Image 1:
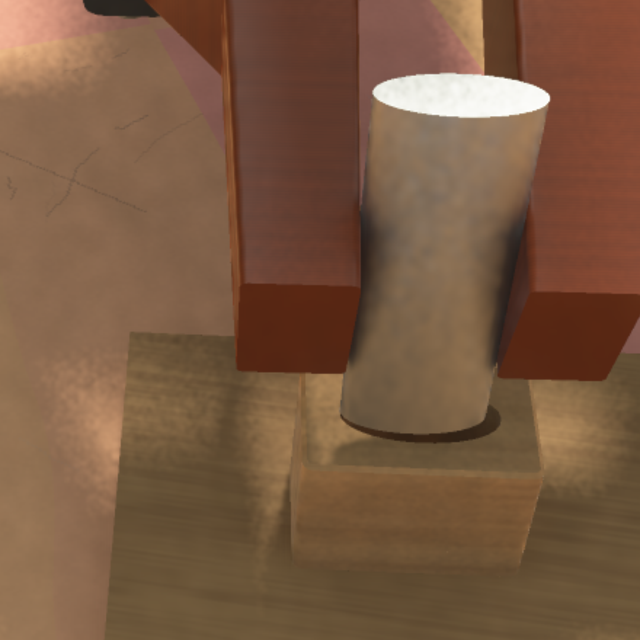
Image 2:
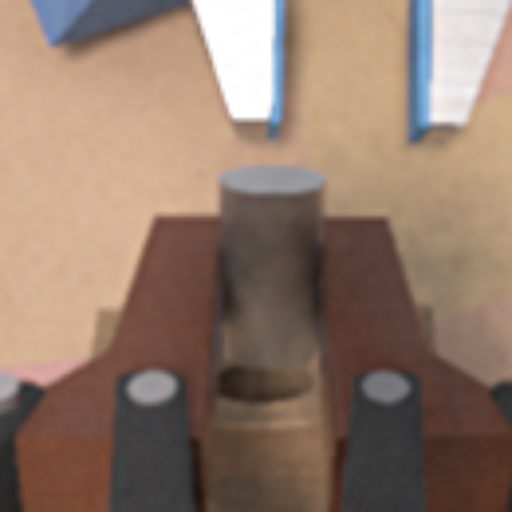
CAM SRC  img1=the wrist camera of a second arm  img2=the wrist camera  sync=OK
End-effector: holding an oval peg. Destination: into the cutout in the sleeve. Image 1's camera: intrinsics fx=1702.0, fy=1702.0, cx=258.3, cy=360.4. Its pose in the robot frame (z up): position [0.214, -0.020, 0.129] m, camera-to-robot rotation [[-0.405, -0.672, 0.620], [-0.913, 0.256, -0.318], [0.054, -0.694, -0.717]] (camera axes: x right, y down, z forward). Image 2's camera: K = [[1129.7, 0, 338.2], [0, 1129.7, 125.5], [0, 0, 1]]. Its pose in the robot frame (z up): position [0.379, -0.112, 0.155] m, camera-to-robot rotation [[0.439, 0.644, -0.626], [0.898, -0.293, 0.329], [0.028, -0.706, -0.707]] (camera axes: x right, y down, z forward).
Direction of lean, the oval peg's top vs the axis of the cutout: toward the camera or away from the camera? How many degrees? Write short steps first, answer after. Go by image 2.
Leading end at (270, 354)
30 mm back along its center line: (272, 207)
If it were straight, that would be at (266, 214)
The difference has a component of 6.4 px away from the camera
At about 6.31 px/mm, that's 6.4 / 6.31 = 1.0 mm
Its top leans asin(1.0 / 30) = 2° that way, so its leading end points toward the camera
=> 2 degrees away

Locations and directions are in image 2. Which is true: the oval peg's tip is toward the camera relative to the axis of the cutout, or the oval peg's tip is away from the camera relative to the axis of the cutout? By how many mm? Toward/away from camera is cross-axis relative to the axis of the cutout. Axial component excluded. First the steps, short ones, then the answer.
Image 2: leading end at (270, 354), cutout at (261, 382)
Image 1: leading end at (412, 412), cutout at (420, 415)
Let g be the gap along the axis, d the offset away from image 2's camera, and s the offset to the right in image 2
s ≈ 1.3 mm
In image 2 it looks 3.7 mm out along the axis: 0.53 g + 0.85 d - 0.01 s = 3.7
In image 1 it looks 0.1 mm out along the axis: 0.68 g - 0.71 d - 0.17 s = 0.1
Solving: g = 3.0 mm, d = 2.5 mm
=> 2.5 mm away

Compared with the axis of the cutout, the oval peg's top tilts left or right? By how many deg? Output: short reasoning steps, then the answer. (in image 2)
Leading end at (270, 354)
30 mm back along its center line: (272, 207)
If it were straight, that would be at (266, 214)
The difference has a component of 5.8 px right
At about 8.31 px/mm, that's 5.8 / 8.31 = 0.7 mm
Its top leans asin(0.7 / 30) = 1° that way, so its leading end points left
=> 1 degree right
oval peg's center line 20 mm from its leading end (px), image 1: (438, 246)
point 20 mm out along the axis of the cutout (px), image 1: (450, 248)
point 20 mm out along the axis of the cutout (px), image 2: (258, 296)
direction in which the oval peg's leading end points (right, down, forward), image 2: [-0.05, 0.73, 0.68]
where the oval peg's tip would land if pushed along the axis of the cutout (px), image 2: (270, 366)
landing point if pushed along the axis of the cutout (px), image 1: (408, 435)

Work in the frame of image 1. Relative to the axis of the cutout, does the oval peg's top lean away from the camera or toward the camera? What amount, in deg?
2 degrees toward

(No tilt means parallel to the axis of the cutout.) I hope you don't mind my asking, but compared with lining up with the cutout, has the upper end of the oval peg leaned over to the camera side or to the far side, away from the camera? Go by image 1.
Camera side

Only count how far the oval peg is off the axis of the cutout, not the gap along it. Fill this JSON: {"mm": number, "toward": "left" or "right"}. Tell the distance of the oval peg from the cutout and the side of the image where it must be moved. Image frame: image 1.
{"mm": 0.7, "toward": "right"}

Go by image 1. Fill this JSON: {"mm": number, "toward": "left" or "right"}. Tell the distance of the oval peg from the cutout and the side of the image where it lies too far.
{"mm": 0.7, "toward": "left"}
